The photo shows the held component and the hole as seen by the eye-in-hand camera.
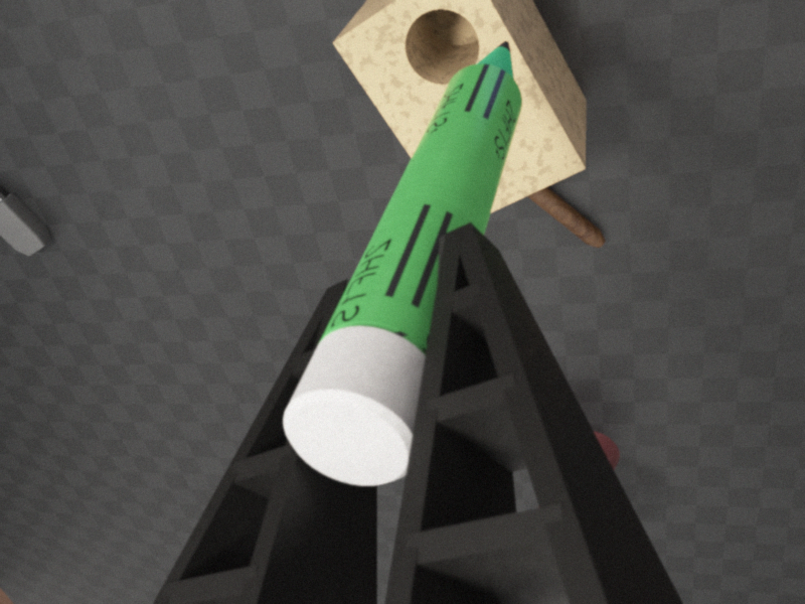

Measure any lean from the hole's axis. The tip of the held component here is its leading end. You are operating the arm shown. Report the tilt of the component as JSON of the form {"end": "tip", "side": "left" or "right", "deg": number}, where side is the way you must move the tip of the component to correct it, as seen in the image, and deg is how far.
{"end": "tip", "side": "left", "deg": 2}

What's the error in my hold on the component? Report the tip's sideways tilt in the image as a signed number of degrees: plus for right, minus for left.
2°

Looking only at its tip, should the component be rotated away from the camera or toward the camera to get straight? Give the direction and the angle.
Away from the camera, 3°

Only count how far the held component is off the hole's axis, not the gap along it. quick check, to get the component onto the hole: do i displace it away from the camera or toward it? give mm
away from the camera, 12.0 mm

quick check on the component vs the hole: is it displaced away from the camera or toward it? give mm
toward the camera, 12.0 mm

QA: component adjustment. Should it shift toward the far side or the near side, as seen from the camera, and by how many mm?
Far side, 12.0 mm

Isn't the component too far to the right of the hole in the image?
Yes

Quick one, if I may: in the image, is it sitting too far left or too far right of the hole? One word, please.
right

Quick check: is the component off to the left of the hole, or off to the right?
It's off to the right.
